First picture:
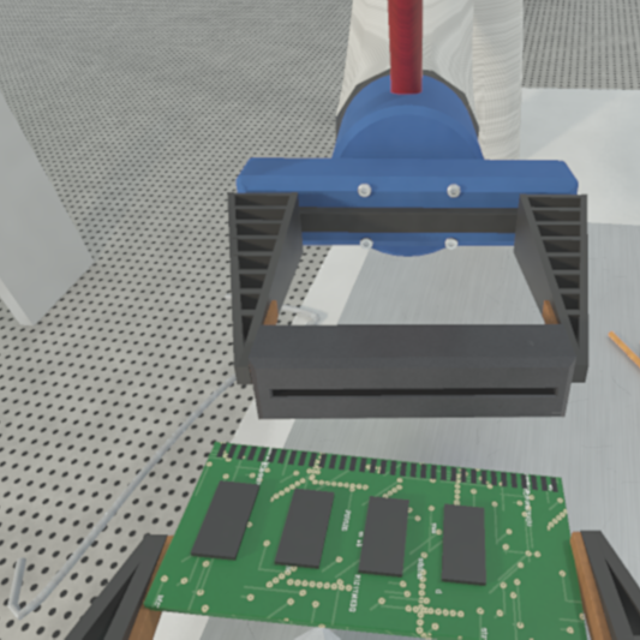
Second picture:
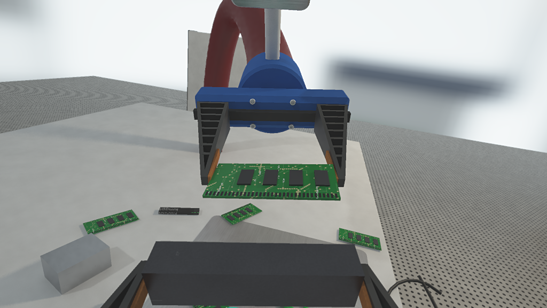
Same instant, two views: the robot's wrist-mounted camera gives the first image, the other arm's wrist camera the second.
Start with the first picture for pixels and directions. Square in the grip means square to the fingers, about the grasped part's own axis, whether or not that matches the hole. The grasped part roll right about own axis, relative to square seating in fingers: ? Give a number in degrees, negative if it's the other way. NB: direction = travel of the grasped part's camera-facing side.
3
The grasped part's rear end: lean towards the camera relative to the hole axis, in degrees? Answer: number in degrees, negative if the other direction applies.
-3
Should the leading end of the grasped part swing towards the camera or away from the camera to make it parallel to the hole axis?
Away
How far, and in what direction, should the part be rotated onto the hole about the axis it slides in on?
4 degrees counterclockwise
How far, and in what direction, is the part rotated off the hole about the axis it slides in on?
4 degrees clockwise
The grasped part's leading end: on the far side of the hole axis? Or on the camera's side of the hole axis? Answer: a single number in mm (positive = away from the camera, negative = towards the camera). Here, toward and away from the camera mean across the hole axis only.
-7
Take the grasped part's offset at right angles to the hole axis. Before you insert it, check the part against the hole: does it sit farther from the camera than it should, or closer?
Closer
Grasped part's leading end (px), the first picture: (388, 461)
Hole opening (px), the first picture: (415, 393)
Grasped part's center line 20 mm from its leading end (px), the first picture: (376, 551)
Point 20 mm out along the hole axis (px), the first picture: (417, 453)
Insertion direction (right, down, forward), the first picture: [-0.03, -0.52, 0.85]
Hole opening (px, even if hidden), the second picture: (255, 255)
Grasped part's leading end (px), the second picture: (270, 198)
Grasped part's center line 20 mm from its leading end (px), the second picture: (273, 176)
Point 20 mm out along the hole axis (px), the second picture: (257, 221)
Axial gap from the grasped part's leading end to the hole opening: 29 mm
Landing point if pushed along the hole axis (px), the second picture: (269, 244)
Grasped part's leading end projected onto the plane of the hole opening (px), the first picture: (390, 371)
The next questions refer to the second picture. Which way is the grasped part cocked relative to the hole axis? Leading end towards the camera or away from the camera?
Towards
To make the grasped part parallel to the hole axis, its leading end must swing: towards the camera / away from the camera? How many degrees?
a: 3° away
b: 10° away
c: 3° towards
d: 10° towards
a
